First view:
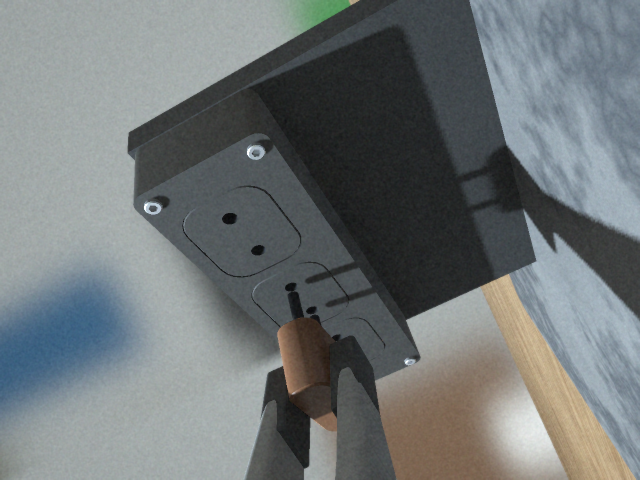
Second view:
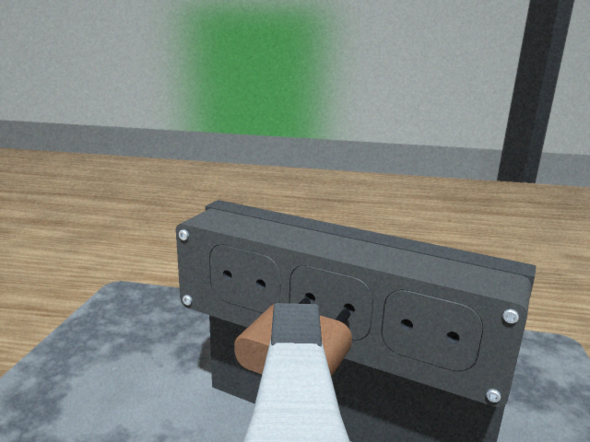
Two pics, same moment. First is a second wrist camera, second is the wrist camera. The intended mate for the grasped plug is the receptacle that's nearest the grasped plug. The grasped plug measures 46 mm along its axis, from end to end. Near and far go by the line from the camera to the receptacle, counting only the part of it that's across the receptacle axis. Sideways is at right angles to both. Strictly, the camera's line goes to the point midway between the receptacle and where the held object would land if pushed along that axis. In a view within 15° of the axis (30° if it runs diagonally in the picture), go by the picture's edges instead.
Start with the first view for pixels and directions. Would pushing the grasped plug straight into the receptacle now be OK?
Yes. It's lined up and straight, so guide it straight in.
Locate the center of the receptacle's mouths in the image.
(302, 299)
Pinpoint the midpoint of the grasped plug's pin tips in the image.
(303, 305)
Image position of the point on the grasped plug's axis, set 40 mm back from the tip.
(325, 395)
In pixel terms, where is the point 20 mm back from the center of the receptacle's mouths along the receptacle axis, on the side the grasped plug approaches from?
(312, 339)
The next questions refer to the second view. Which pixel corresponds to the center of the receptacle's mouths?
(329, 303)
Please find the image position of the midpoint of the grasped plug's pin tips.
(326, 307)
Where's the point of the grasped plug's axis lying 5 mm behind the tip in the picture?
(321, 312)
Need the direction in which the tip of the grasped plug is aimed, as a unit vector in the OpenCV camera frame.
[0.45, -0.32, 0.84]
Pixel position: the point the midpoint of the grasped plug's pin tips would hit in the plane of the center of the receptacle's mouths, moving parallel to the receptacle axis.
(329, 303)
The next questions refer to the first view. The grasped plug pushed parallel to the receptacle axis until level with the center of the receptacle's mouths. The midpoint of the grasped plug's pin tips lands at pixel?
(301, 298)
